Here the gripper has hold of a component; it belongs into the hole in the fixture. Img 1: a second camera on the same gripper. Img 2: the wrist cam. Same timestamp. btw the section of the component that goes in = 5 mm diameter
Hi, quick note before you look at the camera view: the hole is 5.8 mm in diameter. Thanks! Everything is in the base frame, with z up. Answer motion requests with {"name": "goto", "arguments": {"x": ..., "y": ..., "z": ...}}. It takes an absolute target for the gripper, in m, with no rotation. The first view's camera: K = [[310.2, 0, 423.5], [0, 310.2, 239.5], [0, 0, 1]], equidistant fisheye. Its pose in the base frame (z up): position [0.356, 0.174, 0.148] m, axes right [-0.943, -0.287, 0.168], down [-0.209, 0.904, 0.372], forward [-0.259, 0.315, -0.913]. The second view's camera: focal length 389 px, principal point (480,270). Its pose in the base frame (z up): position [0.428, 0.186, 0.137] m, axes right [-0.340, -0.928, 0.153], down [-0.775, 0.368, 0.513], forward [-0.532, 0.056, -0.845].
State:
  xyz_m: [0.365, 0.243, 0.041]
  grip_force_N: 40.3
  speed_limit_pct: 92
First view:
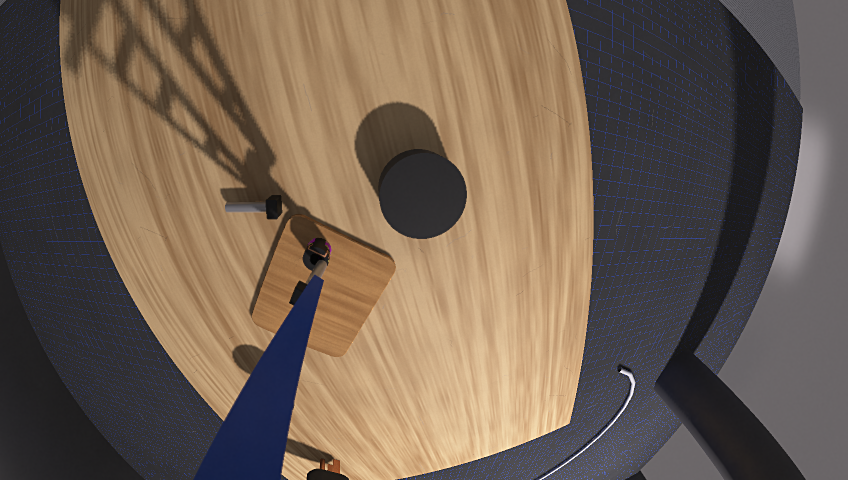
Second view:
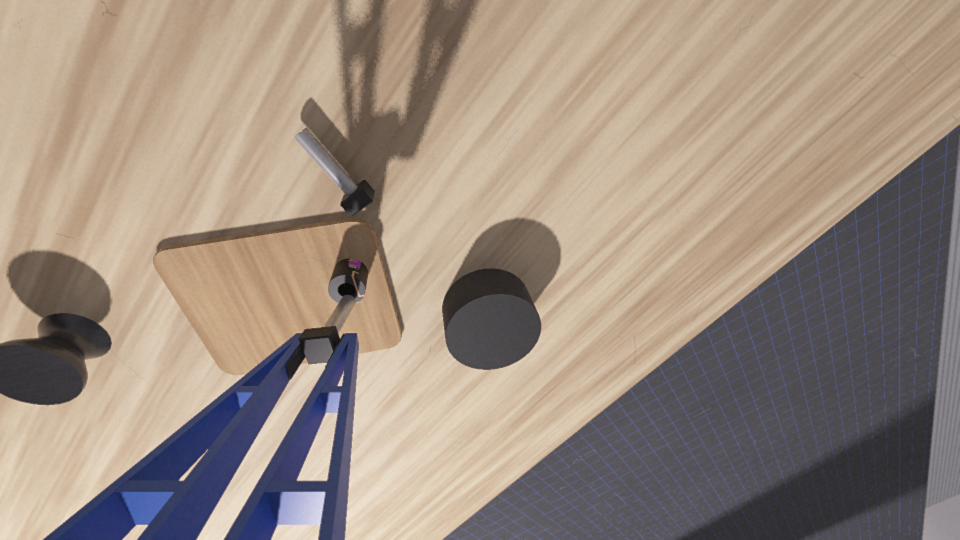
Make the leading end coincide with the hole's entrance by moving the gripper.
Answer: {"name": "goto", "arguments": {"x": 0.368, "y": 0.242, "z": 0.040}}
